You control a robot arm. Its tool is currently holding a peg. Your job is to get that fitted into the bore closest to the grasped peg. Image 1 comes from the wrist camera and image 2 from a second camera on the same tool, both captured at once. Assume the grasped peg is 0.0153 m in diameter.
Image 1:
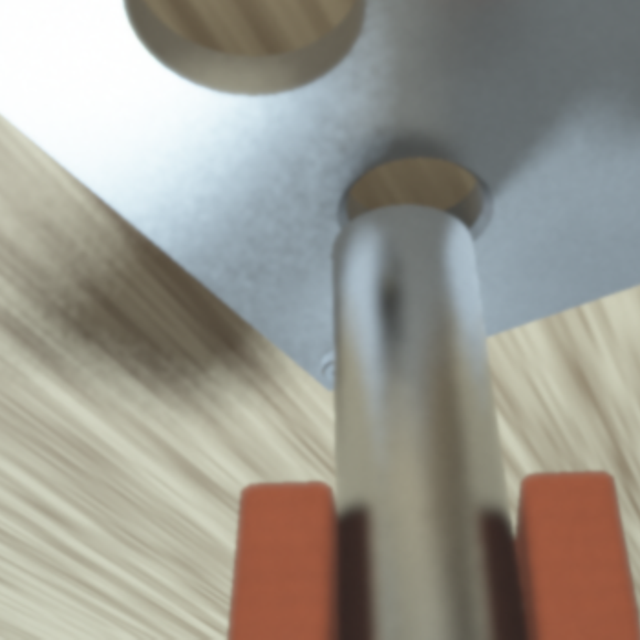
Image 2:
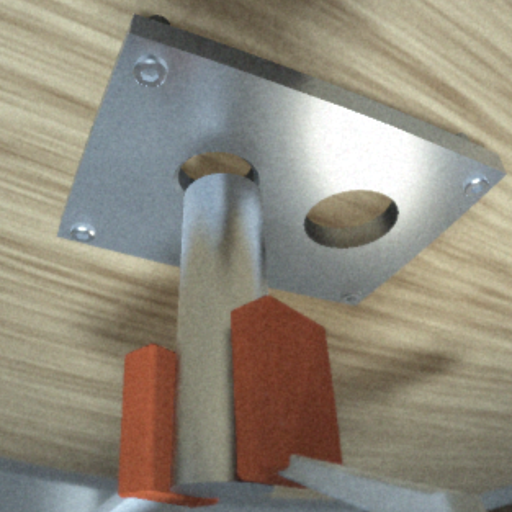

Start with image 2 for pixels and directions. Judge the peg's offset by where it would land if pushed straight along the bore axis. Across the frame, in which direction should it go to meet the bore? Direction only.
left
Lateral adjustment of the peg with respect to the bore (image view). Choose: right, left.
Left
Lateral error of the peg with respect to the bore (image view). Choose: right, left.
Right
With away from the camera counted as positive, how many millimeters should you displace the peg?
1.2 mm
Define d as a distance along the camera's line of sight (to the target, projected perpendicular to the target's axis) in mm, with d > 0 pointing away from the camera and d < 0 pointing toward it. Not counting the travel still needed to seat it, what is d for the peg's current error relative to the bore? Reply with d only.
-1.2
